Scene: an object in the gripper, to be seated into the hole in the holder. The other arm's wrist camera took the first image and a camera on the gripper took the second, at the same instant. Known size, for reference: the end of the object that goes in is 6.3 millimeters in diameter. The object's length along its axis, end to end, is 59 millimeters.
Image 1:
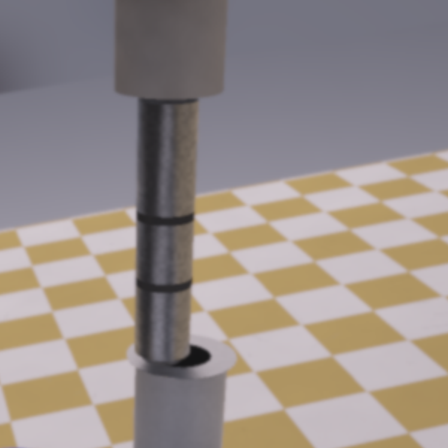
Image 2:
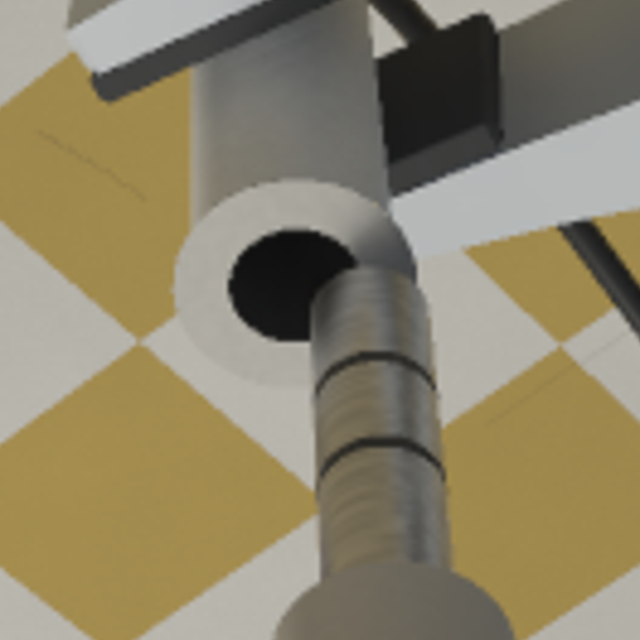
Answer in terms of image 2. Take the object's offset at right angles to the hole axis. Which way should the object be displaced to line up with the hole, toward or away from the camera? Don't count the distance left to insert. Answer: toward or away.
toward

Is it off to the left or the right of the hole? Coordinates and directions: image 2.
right

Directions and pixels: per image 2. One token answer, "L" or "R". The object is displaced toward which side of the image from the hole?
R

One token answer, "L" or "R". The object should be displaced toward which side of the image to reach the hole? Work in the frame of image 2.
L
